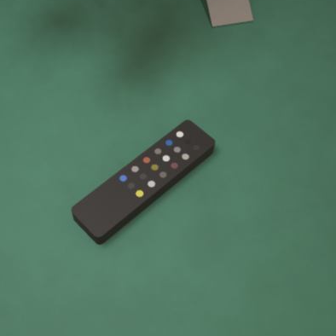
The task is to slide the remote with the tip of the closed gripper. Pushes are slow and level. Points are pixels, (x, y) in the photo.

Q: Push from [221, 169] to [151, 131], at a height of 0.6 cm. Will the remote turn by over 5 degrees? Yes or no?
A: Yes
